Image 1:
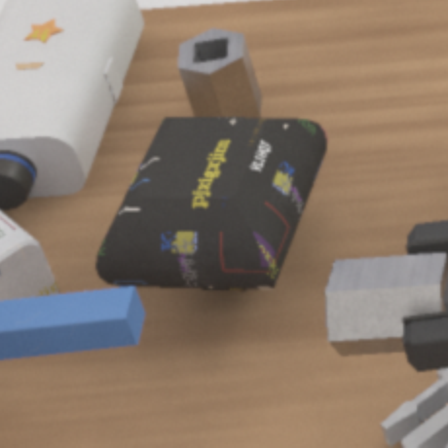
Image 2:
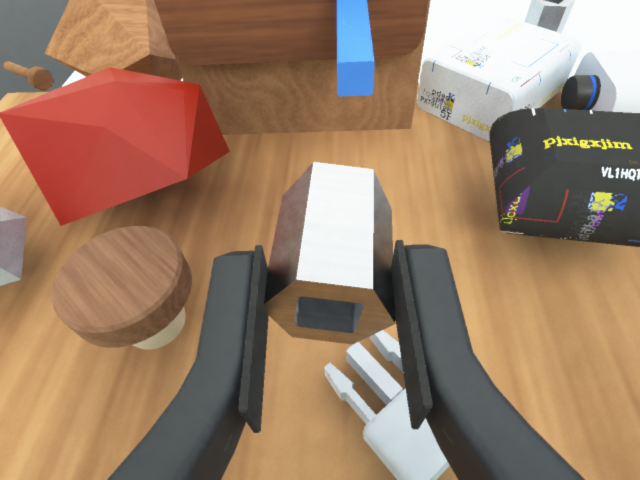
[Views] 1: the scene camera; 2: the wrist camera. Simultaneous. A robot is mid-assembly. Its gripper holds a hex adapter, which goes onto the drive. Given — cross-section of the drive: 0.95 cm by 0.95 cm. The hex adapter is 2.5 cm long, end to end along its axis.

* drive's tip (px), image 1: (135,315)
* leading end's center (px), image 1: (336,308)
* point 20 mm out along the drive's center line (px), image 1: (227,305)
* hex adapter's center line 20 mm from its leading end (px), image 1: (427,302)
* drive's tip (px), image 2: (355,79)
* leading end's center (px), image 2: (337,201)
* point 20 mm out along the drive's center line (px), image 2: (358,125)
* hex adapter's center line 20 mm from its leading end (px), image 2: (329,288)
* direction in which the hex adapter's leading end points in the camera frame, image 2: [0.09, -0.78, 0.62]
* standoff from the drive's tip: 44.7 mm
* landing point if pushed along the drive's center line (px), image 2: (336,77)
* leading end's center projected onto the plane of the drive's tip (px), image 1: (130,331)
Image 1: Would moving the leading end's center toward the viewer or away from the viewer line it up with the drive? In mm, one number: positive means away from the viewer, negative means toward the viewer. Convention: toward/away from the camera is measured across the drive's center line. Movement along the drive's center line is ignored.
3.9
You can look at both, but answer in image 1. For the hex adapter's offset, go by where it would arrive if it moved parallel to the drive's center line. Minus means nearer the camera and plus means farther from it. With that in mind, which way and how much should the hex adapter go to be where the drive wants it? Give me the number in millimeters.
+3.9 mm
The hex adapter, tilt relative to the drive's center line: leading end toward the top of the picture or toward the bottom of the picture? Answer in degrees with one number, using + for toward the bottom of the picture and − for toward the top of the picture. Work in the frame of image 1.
-2
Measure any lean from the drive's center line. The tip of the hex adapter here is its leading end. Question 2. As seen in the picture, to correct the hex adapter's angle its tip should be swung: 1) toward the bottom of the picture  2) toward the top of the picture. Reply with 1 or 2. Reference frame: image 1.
1
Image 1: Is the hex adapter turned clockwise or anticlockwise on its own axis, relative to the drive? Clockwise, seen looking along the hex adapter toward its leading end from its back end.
clockwise
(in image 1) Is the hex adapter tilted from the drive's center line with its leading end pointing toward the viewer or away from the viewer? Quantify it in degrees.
away, 3°
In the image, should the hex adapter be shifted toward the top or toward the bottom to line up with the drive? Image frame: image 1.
Toward the top
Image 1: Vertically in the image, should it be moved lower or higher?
Higher
